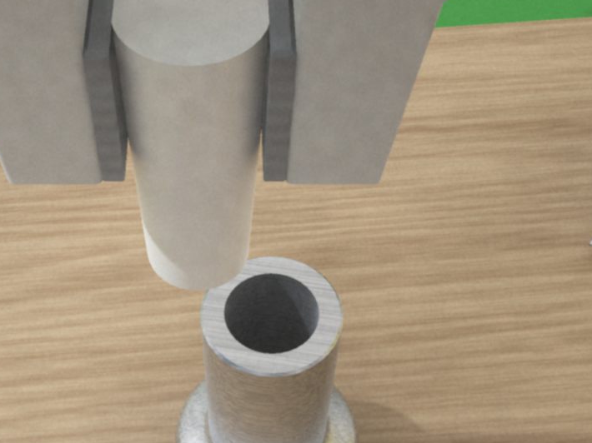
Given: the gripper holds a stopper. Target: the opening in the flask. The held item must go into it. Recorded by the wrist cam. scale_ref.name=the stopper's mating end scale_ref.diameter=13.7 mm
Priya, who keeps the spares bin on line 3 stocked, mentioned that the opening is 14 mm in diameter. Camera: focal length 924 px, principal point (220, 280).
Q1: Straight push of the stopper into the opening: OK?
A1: No. Move the stopper 0.010 m to the right and 0.005 m further from the camera. Then slide it straight in.
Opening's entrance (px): (271, 312)
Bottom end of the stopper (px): (198, 248)
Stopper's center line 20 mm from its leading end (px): (194, 134)
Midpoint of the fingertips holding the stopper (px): (195, 130)
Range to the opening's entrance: 13.5 cm
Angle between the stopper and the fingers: 1.1°
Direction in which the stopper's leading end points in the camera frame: [0.00, 0.57, 0.82]
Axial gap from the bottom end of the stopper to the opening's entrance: 0.023 m
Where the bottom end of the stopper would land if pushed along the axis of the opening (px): (205, 344)
